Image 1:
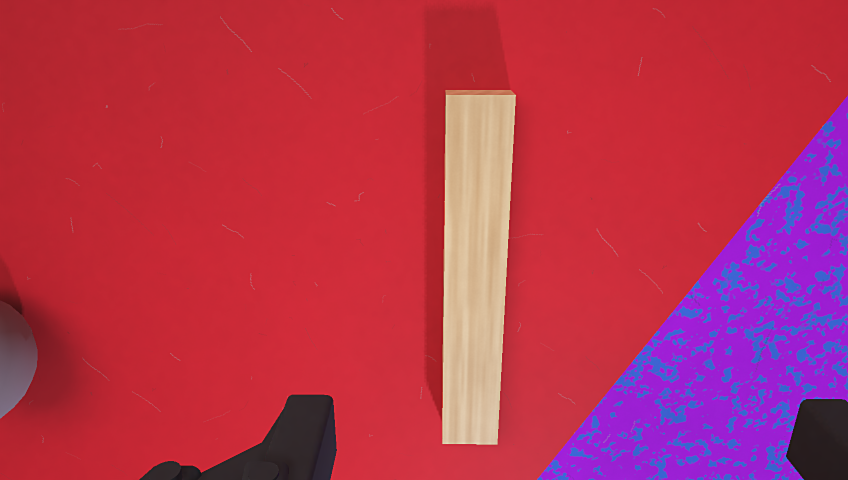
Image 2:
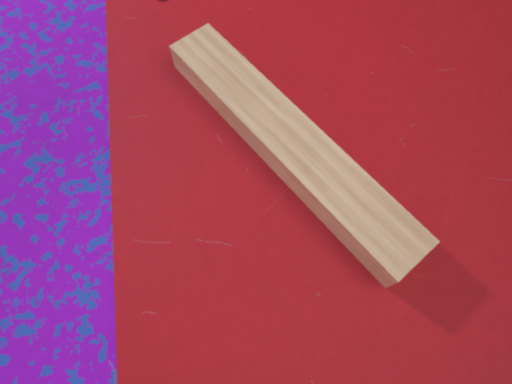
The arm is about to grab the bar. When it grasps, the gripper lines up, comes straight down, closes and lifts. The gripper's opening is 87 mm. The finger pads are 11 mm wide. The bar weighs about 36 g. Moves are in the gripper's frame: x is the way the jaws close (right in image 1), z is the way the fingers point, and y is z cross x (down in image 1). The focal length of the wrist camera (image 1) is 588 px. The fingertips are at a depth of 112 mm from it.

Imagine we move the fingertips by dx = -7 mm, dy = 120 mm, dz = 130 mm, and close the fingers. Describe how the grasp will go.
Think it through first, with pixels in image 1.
Open fingertips: (378, 452) and (562, 454)
Their height above the table: 8 mm
Way in: clear.
Between the pads: nothing. They close 6 mm to the side of it.
Answer: The fingers miss it, and close on air.
